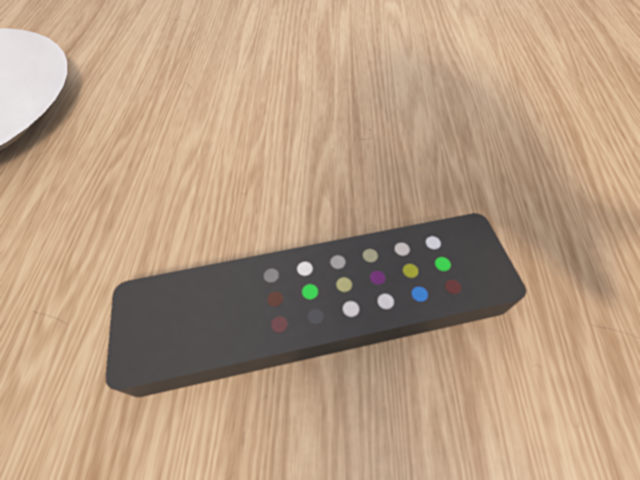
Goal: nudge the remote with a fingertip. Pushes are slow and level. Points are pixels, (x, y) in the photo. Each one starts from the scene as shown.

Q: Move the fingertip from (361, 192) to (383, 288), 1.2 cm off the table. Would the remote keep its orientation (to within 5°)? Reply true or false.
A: false

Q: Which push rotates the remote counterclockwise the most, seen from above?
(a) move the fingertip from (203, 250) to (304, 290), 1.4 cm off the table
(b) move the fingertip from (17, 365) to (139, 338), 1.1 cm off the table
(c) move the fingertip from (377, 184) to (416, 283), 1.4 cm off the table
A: (a)

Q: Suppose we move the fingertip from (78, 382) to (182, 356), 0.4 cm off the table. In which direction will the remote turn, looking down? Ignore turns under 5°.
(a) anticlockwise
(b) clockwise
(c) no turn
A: c

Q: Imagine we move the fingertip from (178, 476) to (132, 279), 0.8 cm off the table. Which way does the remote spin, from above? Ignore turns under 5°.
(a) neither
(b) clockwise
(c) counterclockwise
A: b

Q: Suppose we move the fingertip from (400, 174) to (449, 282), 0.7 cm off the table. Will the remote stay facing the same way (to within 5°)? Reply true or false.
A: false

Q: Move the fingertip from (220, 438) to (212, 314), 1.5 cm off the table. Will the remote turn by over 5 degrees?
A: Yes

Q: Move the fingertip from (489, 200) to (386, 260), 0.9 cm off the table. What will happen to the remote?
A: It slides, and turns clockwise by about 10° (seen from above).
